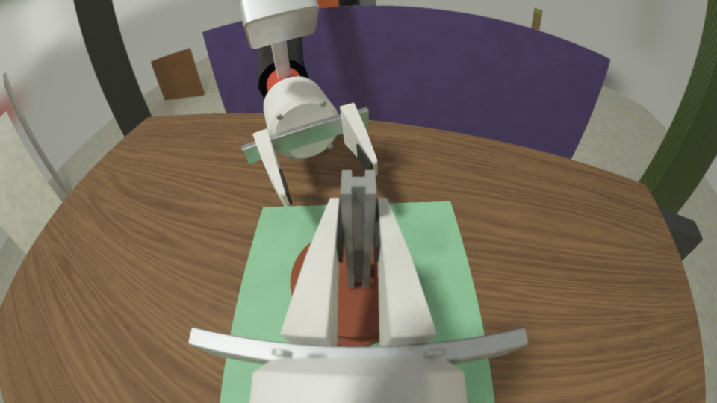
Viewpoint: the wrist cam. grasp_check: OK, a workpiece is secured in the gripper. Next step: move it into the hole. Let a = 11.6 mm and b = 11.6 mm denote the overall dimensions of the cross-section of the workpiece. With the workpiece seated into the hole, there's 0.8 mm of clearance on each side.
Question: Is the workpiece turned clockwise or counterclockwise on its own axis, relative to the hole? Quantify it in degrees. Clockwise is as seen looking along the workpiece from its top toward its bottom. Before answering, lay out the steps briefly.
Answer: Across its bottom, its midline runs from (348, 278) to (368, 278)
Matched to the hole, that would run from (348, 278) to (368, 278)
So it's rolled about 0°
Answer: 0°

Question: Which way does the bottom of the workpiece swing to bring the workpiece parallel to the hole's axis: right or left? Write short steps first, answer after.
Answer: Bottom at (358, 278)
50 mm back along its center line: (358, 223)
If it were straight, that would be at (352, 223)
The difference has a component of 5.5 px right
At about 2.49 px/mm, that's 5.5 / 2.49 = 2.2 mm
Its top leans asin(2.2 / 50) = 3° that way, so its bottom points left
Answer: right

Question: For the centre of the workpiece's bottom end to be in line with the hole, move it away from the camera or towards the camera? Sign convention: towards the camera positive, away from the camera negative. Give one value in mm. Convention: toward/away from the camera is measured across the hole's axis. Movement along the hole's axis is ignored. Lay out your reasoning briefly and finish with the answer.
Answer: Bottom at (358, 278), hole at (363, 274)
Gap along the axis ≈ 2.2 mm
Pushed straight in, it lands at (358, 280)
Its miss has a component of 5.8 px towards the camera
Scale that way ≈ 1.55 px/mm
Offset = 5.8 / 1.55 = 3.7 mm
Answer: -3.7
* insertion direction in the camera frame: [0.04, 0.69, 0.73]
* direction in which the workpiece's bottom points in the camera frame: [0.00, 0.68, 0.73]
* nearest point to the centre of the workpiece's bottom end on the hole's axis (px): (363, 272)
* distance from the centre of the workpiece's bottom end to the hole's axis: 4.7 mm
